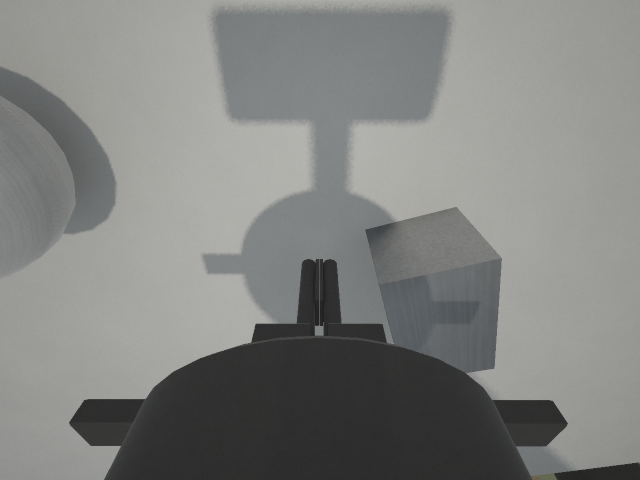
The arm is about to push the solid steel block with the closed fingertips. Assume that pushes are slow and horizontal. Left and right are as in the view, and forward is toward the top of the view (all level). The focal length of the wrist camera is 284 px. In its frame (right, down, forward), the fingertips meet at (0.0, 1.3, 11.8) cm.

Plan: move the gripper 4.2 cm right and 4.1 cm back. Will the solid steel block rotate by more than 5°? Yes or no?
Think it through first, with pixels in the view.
The push goes from (319, 271) to (403, 334).
In the view, it goes mostly right.
The center of mass is at (429, 298).
The push's line passes below the center of mass.
Pushing right, below the center of mass, turns it counterclockwise.
Answer: Yes

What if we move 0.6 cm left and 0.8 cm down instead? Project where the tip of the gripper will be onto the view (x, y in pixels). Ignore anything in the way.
(305, 258)

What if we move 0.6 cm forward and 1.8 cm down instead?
(319, 236)
